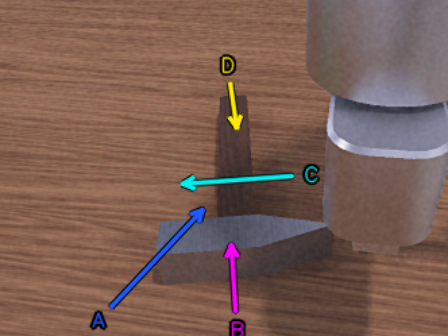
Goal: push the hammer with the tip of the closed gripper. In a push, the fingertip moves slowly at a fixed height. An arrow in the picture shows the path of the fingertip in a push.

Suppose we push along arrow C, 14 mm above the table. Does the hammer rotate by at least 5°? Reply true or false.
true

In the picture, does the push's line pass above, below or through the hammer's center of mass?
Above it

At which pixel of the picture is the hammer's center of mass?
[231, 237]

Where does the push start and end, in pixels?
From [292, 175] to [182, 183]
